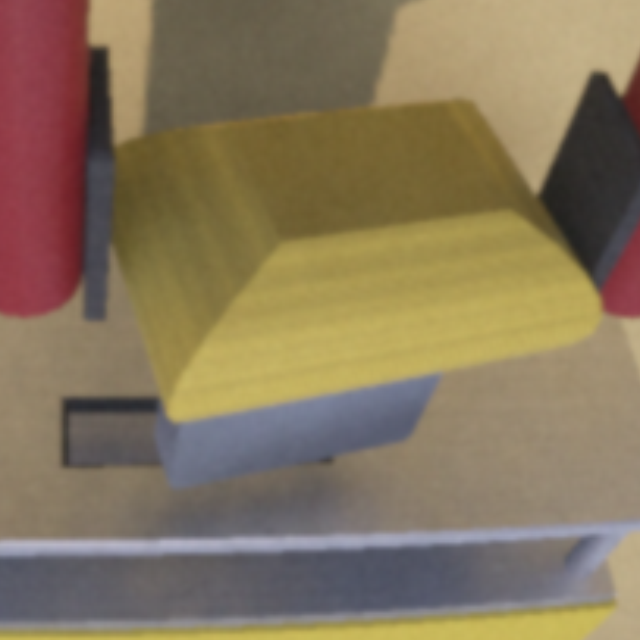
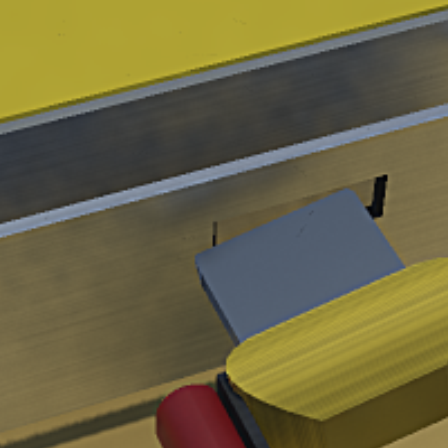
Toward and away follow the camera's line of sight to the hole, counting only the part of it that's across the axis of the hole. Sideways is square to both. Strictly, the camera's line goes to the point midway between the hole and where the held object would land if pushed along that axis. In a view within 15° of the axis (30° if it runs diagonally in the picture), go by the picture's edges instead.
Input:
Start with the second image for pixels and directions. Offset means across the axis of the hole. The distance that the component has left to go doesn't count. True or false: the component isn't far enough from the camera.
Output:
True

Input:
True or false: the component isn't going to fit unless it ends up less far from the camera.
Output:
False

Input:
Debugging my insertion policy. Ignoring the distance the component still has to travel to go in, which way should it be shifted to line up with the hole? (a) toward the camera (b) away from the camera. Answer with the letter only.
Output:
b

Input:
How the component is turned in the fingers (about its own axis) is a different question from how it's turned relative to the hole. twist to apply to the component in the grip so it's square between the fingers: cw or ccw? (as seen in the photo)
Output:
cw

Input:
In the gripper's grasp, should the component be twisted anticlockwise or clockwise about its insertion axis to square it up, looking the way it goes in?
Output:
Clockwise

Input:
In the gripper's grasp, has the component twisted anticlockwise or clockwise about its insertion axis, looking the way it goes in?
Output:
Anticlockwise

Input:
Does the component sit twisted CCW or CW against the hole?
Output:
It sits twisted 12° CCW.

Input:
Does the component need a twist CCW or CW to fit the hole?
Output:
It needs a 12° twist CW.

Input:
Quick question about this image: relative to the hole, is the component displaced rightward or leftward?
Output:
It's displaced leftward.

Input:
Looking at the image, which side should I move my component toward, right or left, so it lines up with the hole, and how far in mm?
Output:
Right, 5.3 mm
